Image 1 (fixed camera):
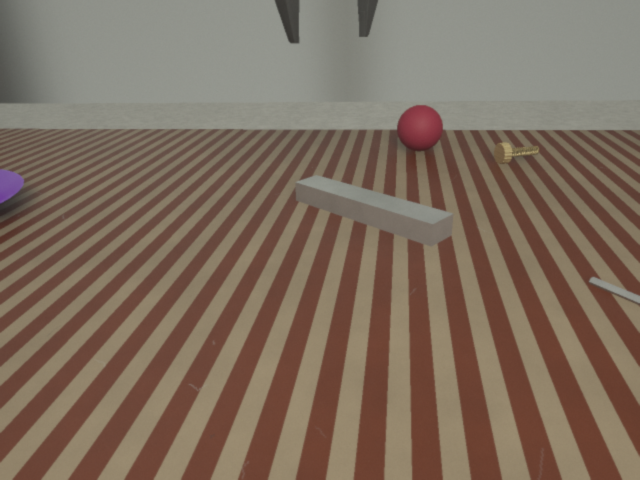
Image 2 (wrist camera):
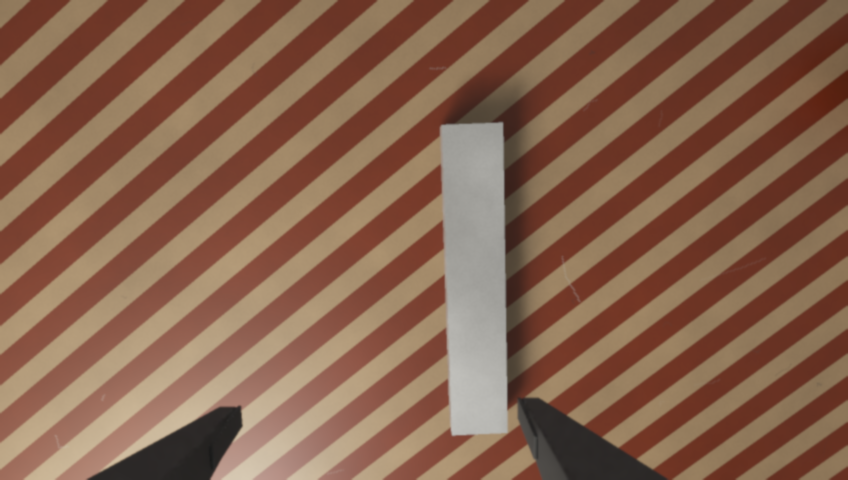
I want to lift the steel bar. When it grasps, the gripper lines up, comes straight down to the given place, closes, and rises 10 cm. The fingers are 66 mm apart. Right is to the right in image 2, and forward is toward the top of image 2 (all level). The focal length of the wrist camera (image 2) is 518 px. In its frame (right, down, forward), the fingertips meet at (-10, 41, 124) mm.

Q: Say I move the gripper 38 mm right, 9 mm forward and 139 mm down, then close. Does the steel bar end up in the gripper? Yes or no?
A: Yes
